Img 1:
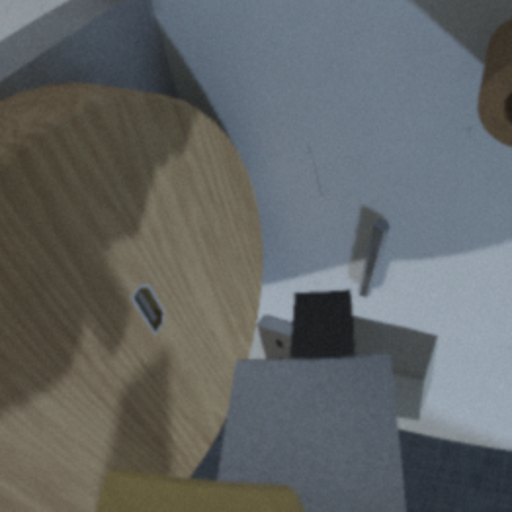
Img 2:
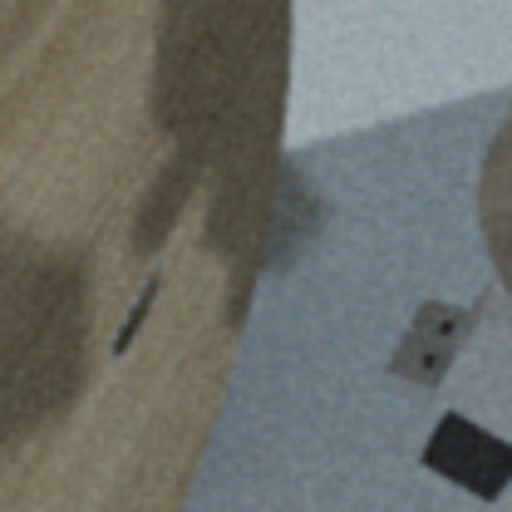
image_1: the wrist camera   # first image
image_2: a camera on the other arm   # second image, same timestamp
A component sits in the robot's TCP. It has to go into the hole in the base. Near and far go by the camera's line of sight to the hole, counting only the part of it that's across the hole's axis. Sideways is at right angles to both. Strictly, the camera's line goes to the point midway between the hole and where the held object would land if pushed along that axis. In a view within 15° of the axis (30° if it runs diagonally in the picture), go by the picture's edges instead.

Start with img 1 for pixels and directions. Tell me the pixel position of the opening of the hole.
(150, 307)
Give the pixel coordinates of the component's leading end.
(266, 337)
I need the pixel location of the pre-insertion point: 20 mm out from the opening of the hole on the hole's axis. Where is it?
(222, 335)
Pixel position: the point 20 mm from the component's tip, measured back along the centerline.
(364, 365)
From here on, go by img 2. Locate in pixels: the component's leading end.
(402, 347)
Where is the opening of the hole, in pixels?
(137, 313)
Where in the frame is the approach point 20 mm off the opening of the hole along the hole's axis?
(289, 357)
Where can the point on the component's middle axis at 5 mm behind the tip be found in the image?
(441, 359)
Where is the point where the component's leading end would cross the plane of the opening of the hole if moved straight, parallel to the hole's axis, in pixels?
(158, 277)
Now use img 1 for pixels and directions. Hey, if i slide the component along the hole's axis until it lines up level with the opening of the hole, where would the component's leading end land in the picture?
(140, 291)
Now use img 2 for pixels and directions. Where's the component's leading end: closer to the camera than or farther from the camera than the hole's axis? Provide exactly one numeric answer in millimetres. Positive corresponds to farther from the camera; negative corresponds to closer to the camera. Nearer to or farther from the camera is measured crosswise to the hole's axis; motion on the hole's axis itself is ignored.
+3.9
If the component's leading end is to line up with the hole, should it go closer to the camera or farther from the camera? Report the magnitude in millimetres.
3.9 mm closer
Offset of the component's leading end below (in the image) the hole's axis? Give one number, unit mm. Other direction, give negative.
-5.0
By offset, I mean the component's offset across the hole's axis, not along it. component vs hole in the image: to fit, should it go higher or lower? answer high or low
low
